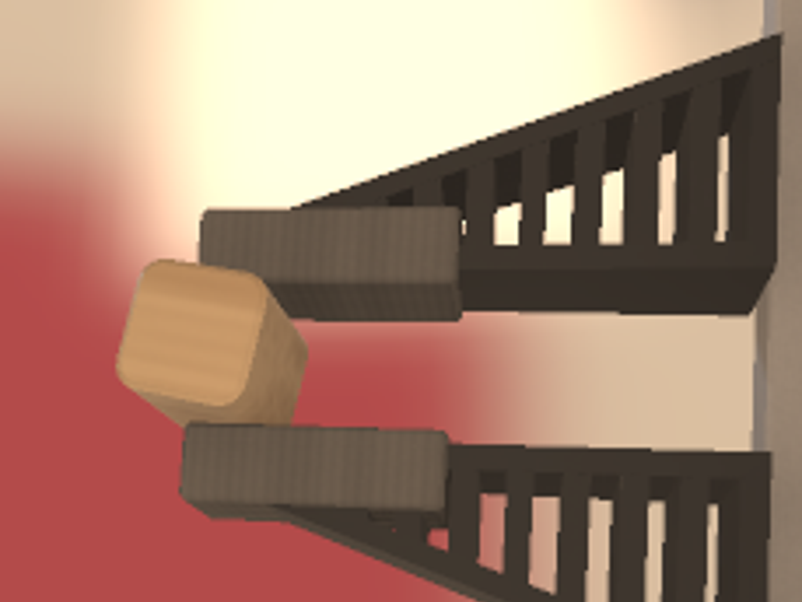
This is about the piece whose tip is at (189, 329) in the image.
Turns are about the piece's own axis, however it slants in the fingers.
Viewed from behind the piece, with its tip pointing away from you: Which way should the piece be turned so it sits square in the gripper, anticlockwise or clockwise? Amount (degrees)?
10.2° clockwise

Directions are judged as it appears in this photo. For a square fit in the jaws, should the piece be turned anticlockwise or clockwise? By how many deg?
10.2° anticlockwise

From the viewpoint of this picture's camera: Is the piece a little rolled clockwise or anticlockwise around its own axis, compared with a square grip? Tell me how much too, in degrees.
10.2° clockwise

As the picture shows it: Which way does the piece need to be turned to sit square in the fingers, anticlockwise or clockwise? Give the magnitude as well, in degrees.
10.2° anticlockwise
